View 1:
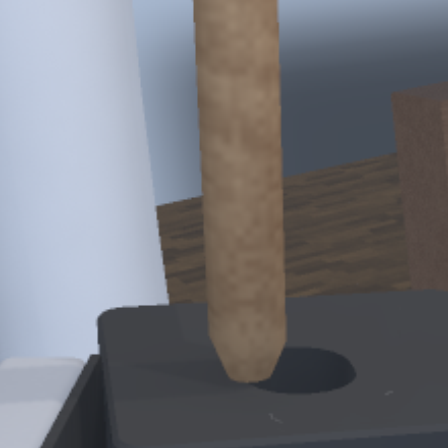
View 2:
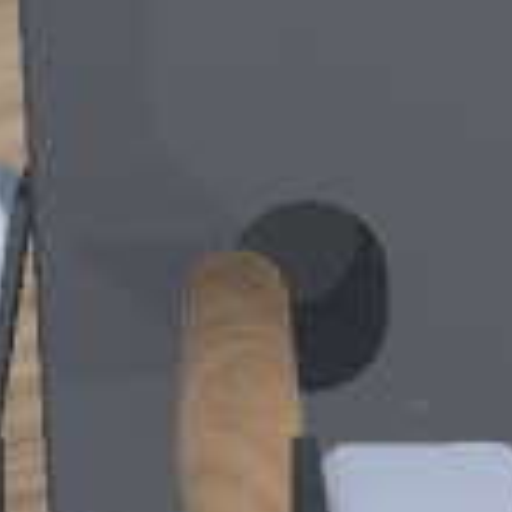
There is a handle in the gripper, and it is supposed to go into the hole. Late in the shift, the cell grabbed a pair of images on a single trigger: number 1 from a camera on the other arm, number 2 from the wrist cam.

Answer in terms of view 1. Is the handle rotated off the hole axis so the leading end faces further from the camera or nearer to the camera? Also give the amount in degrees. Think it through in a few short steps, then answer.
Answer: If it were straight, the handle would be seen about 70° from end-on
It's seen about 68° from end-on
Its rear end leans 70 - 68 = 2° nearer to the camera, so its leading end points further from the camera
=> further, 2°

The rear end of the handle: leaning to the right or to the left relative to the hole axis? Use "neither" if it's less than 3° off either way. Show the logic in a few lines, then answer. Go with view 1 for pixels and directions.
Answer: Leading end at [248, 371]
30 mm back along its center line: [237, 83]
If it were straight, that would be at [243, 81]
The difference has a component of 5.0 px to the left
At about 10.34 px/mm, that's 5.0 / 10.34 = 0.5 mm
Its rear end leans asin(0.5 / 30) = 1° that way, so its leading end points to the right
=> neither

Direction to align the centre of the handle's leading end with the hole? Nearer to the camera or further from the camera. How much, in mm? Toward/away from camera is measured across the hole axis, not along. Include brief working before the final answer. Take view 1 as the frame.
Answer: Leading end at [248, 371], hole at [297, 369]
Gap along the axis ≈ 0.2 mm
Pushed straight in, it lands at [248, 373]
Its miss has a component of 3.7 px nearer to the camera
Scale that way ≈ 3.28 px/mm
Offset = 3.7 / 3.28 = 1.1 mm
=> further, 1.1 mm
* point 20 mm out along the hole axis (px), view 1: [296, 183]
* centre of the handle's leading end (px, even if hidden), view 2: [236, 305]
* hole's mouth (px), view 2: [307, 297]
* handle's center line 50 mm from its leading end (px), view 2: [243, 491]
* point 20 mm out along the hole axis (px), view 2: [322, 353]
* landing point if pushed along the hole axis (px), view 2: [236, 304]
